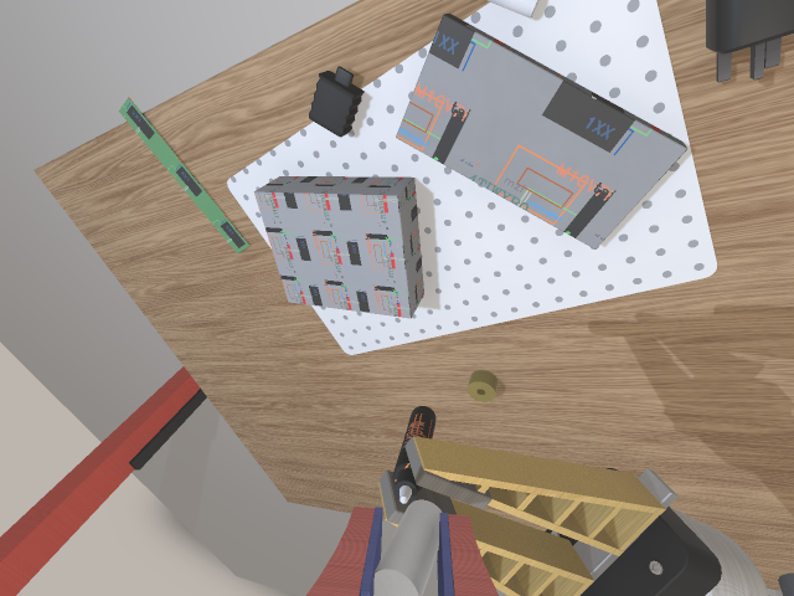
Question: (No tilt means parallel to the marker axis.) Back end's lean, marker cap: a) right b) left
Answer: b
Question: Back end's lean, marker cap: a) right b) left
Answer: b
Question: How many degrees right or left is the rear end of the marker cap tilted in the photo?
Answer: 10° left.
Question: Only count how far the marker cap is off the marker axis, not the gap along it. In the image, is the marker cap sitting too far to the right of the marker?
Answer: Yes
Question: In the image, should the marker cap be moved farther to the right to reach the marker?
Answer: No
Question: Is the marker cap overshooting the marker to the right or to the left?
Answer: right
